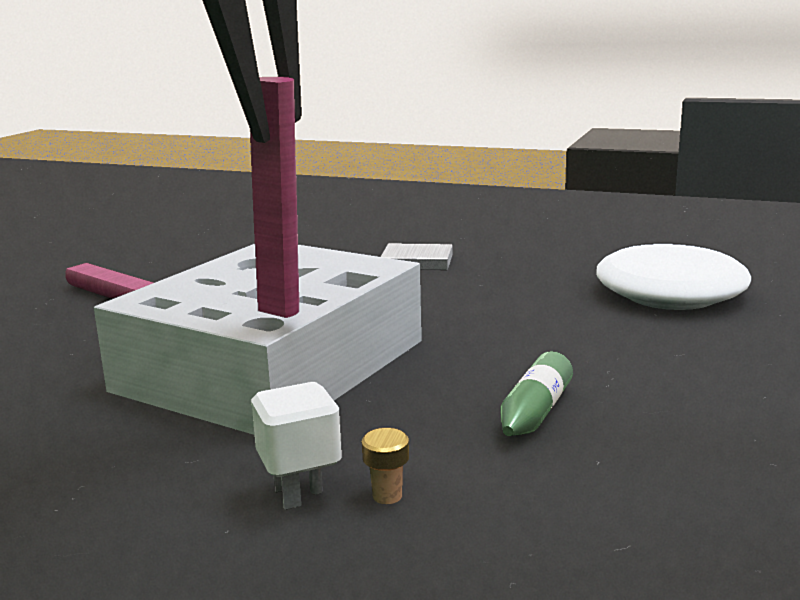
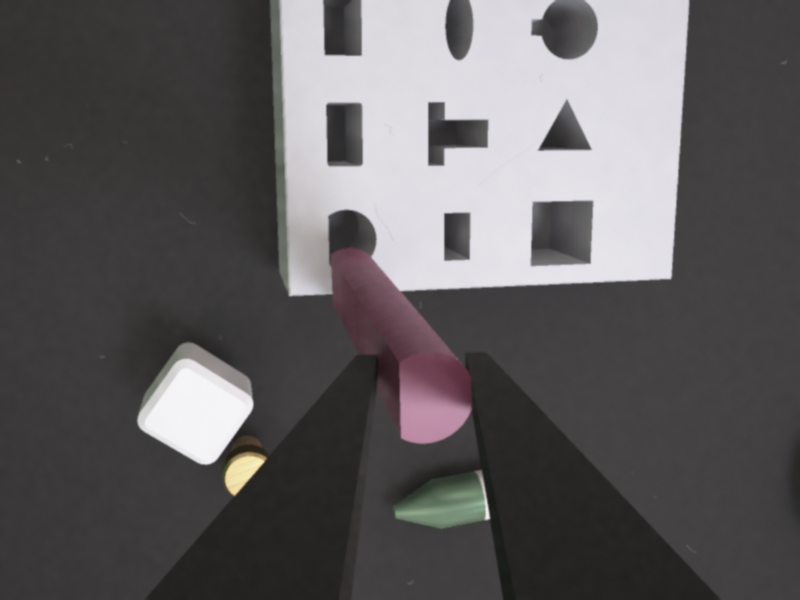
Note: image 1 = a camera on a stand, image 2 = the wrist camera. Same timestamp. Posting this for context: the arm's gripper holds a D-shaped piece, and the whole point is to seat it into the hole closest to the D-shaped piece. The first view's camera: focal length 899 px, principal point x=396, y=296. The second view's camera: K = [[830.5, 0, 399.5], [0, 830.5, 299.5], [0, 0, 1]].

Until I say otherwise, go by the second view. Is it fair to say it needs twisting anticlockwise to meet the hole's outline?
No
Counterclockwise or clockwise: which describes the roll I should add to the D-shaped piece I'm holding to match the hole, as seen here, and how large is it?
Clockwise, 2°.
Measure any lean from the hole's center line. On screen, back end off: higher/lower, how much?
Lower, 3°
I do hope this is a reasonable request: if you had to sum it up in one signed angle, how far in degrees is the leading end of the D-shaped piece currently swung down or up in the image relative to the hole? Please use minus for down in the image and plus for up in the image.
+3°
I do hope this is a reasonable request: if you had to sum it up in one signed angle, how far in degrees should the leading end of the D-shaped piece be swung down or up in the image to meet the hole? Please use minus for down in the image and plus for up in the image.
-3°
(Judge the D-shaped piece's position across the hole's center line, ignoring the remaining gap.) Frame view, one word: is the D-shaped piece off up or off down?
down
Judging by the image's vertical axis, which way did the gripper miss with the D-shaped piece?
Down
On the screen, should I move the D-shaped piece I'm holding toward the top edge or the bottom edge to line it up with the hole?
top
